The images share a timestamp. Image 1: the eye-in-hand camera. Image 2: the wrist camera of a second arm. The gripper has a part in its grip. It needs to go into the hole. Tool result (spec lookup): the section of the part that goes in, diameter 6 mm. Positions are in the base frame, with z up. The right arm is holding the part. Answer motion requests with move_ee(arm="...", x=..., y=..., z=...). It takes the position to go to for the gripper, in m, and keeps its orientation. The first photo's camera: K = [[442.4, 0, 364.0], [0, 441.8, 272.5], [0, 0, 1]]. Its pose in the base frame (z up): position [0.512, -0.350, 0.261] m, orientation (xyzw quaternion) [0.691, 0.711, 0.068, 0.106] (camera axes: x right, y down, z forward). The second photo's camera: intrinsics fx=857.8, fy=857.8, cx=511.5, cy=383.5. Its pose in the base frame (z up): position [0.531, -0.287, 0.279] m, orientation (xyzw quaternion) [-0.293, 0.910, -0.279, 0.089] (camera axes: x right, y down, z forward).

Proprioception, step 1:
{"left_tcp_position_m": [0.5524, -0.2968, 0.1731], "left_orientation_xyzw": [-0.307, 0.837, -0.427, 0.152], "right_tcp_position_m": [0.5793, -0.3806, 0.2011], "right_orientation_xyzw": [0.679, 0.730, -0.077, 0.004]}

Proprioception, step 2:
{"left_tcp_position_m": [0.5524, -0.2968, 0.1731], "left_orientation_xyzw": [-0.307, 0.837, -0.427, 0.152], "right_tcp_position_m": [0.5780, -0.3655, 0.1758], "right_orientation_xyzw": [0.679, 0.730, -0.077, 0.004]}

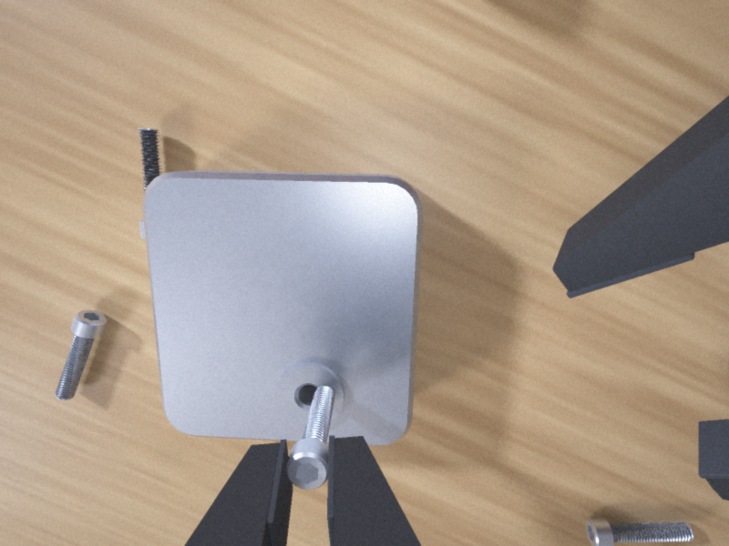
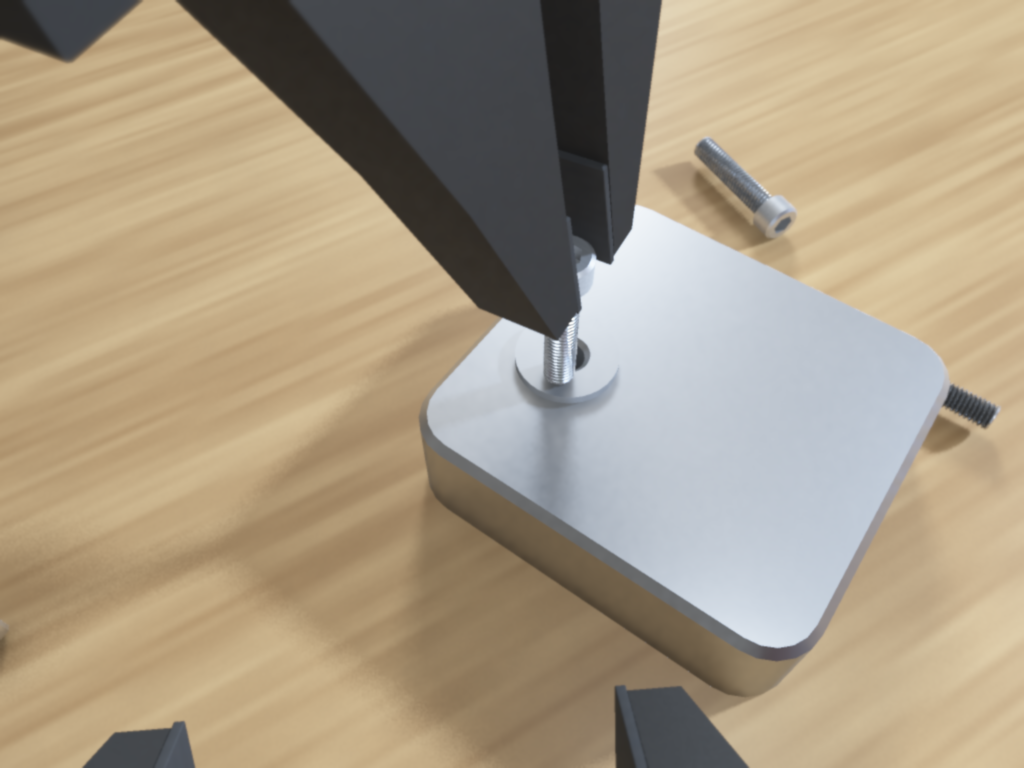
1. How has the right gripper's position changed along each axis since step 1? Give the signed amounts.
[-0.0013, 0.0151, -0.0253]
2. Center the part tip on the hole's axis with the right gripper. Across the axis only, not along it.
move_ee(arm="right", x=0.5791, y=-0.3700, z=0.1758)
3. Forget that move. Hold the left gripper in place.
move_ee(arm="left", x=0.5524, y=-0.2968, z=0.1731)
